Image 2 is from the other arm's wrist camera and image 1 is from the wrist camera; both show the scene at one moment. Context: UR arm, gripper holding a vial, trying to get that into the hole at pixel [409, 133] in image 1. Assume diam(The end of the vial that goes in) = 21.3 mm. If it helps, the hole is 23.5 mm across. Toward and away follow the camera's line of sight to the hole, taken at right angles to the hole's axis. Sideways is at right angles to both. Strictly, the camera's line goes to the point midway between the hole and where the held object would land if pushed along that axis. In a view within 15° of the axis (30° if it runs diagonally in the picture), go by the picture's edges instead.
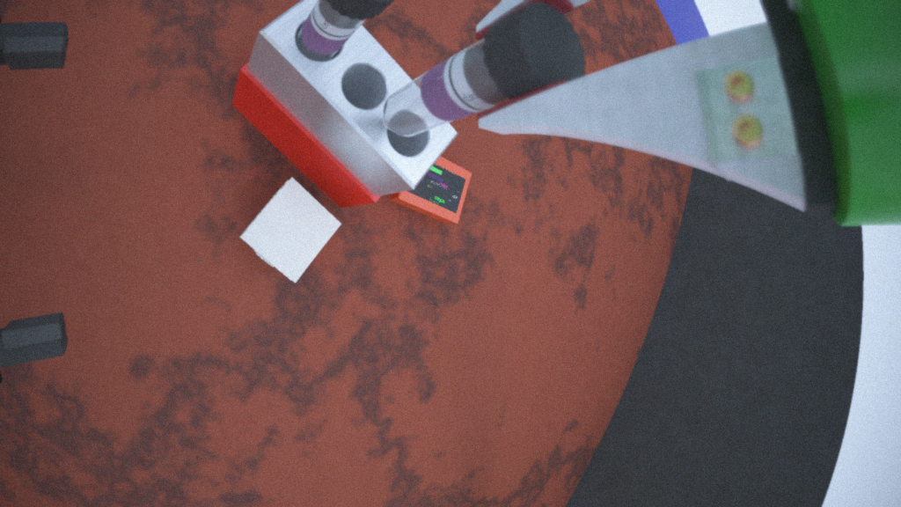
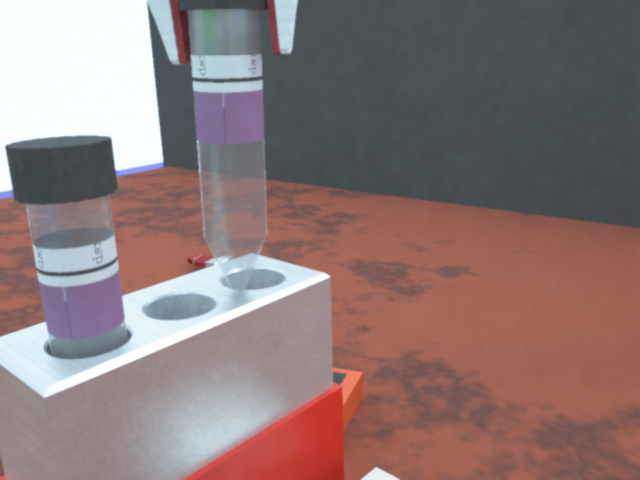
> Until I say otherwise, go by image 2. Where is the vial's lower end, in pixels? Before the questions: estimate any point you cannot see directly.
(238, 286)
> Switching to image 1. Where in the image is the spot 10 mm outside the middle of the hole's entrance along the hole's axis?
(419, 129)
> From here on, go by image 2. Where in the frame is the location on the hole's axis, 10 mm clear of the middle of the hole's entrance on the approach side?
(251, 251)
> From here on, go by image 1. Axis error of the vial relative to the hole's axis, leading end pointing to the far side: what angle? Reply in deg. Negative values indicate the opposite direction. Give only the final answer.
3
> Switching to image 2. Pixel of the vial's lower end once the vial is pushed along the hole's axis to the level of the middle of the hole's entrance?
(238, 290)
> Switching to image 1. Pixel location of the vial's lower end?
(387, 122)
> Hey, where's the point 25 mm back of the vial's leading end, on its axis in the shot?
(411, 110)
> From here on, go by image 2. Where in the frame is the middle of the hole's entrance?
(253, 277)
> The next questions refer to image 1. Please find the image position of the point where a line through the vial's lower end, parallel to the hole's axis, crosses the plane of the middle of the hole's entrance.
(386, 123)
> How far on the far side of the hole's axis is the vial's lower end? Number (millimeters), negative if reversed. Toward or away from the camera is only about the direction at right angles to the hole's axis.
-9
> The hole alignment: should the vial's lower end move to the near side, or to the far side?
Far side
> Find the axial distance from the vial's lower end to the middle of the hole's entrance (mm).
1
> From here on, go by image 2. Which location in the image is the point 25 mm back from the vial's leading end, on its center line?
(234, 217)
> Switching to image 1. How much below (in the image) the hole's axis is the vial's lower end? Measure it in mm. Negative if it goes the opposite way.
-9
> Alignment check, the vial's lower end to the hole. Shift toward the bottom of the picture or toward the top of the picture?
Down
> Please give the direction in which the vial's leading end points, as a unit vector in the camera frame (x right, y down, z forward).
[-0.55, -0.09, 0.83]
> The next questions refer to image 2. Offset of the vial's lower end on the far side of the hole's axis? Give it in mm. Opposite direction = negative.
-12
